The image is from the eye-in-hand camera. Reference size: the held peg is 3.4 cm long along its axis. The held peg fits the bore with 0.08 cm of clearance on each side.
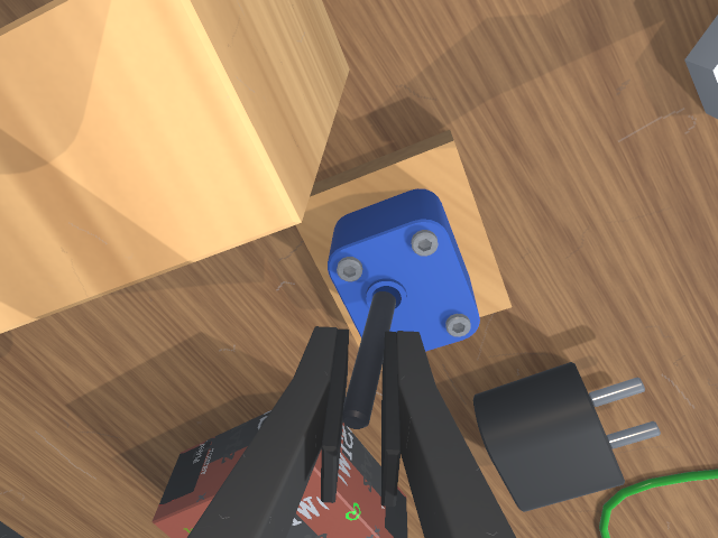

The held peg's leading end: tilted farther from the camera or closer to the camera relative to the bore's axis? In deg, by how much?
10.6° closer
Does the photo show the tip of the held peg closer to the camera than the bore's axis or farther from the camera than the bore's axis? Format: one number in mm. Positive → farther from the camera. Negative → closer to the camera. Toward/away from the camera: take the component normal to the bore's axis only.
-2.4
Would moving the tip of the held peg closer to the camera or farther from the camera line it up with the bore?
Farther
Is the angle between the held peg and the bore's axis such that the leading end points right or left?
Right
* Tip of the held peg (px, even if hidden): [384, 298]
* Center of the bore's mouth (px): [386, 298]
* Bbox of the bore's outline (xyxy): [371, 285, 401, 311]
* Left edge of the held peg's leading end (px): [376, 297]
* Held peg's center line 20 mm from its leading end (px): [368, 364]
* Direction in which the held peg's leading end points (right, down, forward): [0.20, -0.64, 0.74]
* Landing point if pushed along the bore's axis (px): [384, 290]
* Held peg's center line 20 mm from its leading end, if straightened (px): [384, 351]
